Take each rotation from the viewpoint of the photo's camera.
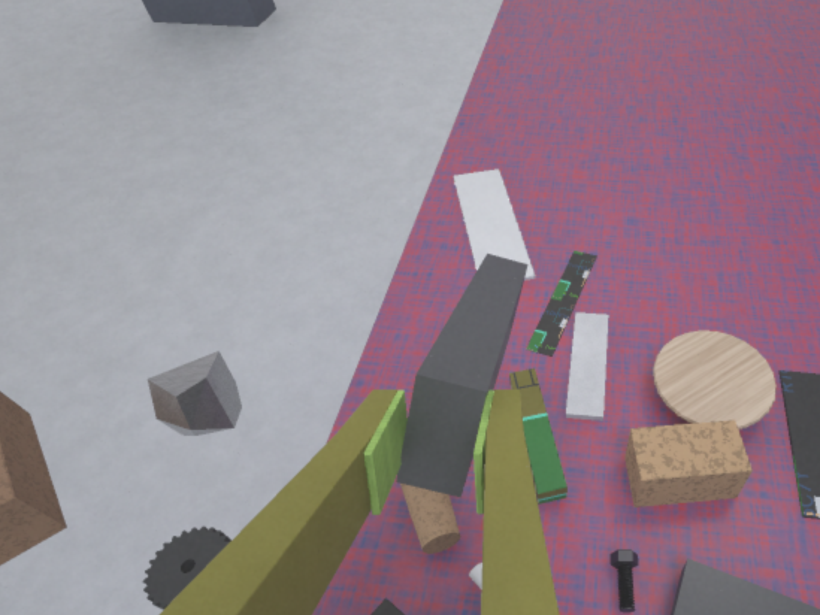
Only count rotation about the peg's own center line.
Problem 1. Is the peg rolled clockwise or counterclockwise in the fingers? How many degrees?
15 deg clockwise

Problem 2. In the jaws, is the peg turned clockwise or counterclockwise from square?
Clockwise
